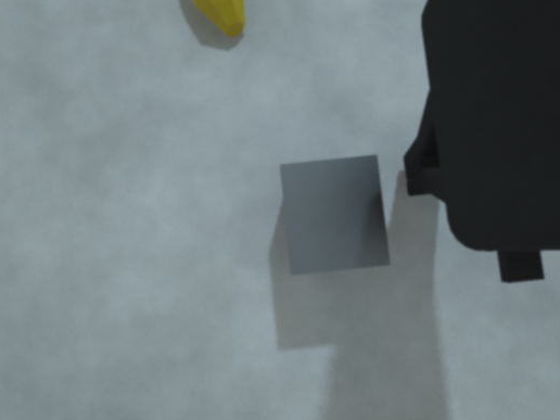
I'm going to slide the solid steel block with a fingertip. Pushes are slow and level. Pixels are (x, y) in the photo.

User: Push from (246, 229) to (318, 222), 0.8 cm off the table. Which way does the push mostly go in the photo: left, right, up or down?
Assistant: right

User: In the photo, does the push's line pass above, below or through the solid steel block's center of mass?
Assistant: Through it

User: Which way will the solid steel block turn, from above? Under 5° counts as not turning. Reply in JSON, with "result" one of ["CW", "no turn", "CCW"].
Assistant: {"result": "no turn"}
